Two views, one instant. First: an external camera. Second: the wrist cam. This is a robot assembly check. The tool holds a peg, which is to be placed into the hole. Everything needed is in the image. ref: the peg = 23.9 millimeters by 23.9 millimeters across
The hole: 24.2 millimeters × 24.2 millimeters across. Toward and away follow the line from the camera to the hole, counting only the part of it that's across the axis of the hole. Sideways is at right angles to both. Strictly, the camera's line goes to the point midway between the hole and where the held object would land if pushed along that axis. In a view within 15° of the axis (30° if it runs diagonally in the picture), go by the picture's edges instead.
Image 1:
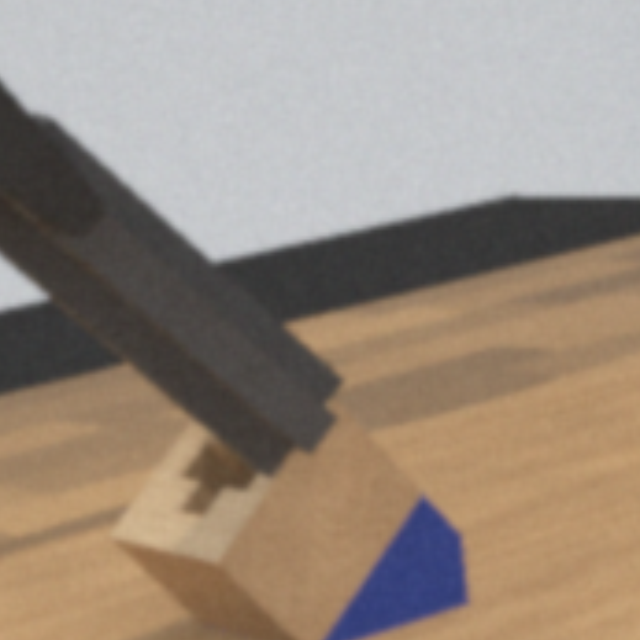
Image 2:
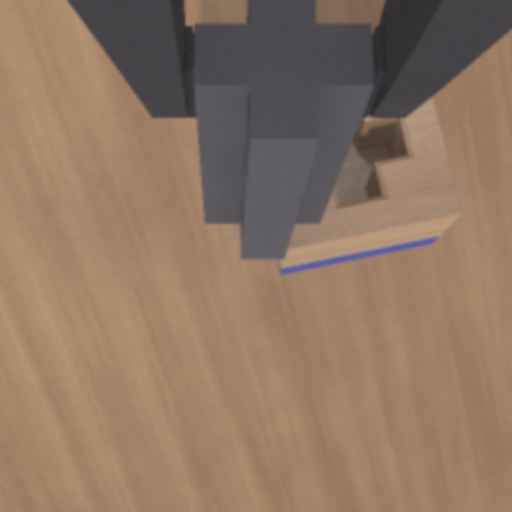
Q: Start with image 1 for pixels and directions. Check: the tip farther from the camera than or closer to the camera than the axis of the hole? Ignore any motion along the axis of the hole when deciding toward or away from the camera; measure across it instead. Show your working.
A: Image 1: tip at (297, 424), hole at (223, 463)
Image 2: tip at (262, 202), hole at (348, 144)
Let g be the gap along the axis, d the offset away from image 1's camera, and s the offset to the right in image 1
s ≈ 15.9 mm
In image 1 it looks -4.7 mm out along the axis: 0.87 g + 0.5 d - 0.01 s = -4.7
In image 2 it looks -14.6 mm across the axis (right is positive): 0.99 d + 0.1 s = -14.6
Solving: g = 4.2 mm, d = -16.4 mm
Answer: Closer
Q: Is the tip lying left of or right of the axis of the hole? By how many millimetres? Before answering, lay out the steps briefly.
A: Tip at (297, 424), hole at (223, 463)
Gap along the axis ≈ 4.2 mm
Pushed straight in, it lands at (310, 437)
Its miss has a component of 80.7 px right
Scale that way ≈ 5.07 px/mm
Offset = 80.7 / 5.07 = 15.9 mm
Answer: Right, 15.9 mm
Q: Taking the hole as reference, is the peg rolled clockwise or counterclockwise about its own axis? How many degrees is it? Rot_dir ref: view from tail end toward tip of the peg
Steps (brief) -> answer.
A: Across its tip, its midline runs from (260, 473) to (334, 375)
Matched to the hole, that would run from (265, 474) to (328, 374)
So it's rolled about 11° clockwise
Answer: Clockwise, 11°
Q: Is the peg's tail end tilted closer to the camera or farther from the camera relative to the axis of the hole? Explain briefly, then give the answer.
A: If it were straight, the peg would be seen about 59° from end-on
It's seen about 62° from end-on
Its tail end leans 62 - 59 = 3° farther from the camera, so its tip points closer to the camera
Answer: Farther
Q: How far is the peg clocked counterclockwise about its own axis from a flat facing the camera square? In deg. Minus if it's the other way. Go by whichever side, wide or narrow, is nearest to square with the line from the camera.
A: 8
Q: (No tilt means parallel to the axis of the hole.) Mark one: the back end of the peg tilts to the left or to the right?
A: left
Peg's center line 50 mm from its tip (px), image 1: (115, 265)
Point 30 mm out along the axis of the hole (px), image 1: (128, 368)
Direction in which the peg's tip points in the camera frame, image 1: [0.65, 0.56, 0.51]
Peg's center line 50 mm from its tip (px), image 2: (273, 124)
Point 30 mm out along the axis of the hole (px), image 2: (358, 106)
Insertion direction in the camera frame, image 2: [0.06, 0.22, 0.97]
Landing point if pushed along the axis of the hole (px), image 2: (262, 206)
